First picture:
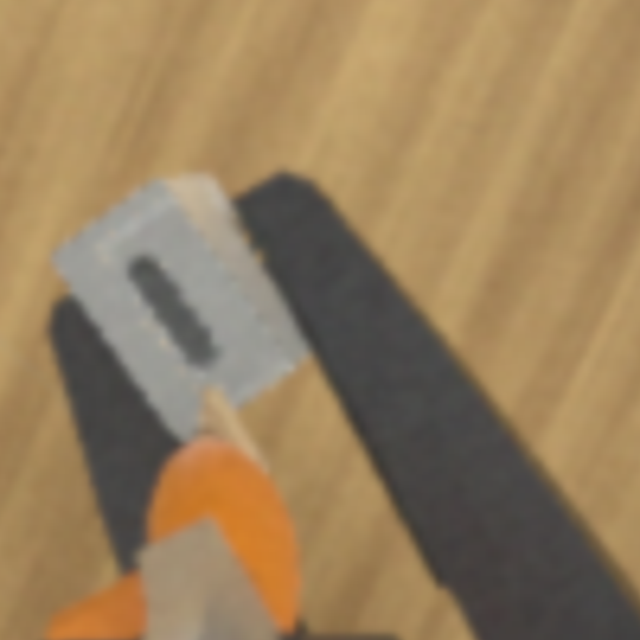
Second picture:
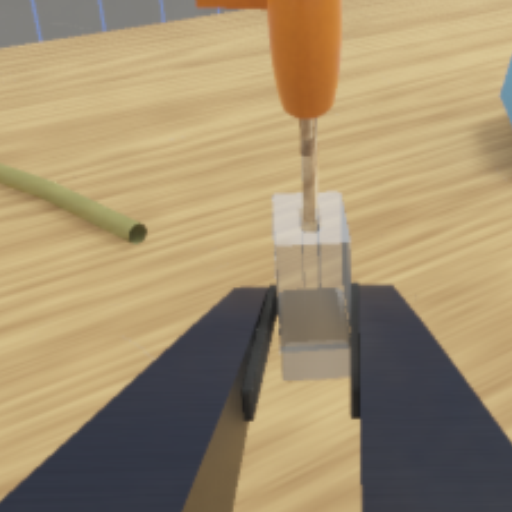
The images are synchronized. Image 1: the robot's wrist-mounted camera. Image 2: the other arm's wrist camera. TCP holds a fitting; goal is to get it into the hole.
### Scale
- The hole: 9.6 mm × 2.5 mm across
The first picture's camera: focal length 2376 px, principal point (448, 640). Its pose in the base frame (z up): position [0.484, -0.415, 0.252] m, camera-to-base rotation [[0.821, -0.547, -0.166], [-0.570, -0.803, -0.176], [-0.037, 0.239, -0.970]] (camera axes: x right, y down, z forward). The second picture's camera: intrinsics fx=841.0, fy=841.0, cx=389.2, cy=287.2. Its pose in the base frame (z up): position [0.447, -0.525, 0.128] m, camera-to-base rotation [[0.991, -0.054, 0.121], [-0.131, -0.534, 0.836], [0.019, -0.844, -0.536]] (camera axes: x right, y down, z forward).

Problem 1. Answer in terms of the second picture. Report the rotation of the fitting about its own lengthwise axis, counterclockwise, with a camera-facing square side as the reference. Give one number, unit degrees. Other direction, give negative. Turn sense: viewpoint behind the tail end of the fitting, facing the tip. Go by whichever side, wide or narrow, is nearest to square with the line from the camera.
-5
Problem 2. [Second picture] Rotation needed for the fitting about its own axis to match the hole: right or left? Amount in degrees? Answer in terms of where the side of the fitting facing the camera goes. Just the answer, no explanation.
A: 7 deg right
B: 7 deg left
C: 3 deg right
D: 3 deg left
A
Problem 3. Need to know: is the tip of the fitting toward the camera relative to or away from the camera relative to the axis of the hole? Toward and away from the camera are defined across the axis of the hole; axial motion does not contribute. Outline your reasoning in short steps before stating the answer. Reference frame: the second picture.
Tip at (311, 203), hole at (309, 216)
Gap along the axis ≈ 6.8 mm
Pushed straight in, it lands at (312, 249)
Its miss has a component of 32.5 px toward the camera
Scale that way ≈ 3.13 px/mm
Offset = 32.5 / 3.13 = 10.4 mm
=> toward
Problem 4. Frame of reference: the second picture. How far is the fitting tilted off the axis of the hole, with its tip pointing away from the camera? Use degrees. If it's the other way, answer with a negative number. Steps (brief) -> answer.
If it were straight, the fitting would be seen about 66° from end-on
It's seen about 54° from end-on
Its tail end leans 66 - 54 = 12° toward the camera, so its tip points away from the camera
=> 12
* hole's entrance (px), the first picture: (171, 312)
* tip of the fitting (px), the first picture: (236, 435)
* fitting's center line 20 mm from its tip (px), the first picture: (228, 524)
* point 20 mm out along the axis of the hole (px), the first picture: (120, 333)
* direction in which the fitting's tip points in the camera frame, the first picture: [-0.05, -0.37, 0.93]
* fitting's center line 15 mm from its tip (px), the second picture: (308, 103)
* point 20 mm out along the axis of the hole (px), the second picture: (304, 82)
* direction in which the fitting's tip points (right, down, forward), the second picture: [-0.04, 0.74, 0.67]
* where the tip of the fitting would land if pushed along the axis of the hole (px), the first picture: (249, 425)
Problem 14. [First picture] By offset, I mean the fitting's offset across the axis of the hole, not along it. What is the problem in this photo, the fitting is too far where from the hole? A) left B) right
B
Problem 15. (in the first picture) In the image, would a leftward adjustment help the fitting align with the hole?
Yes
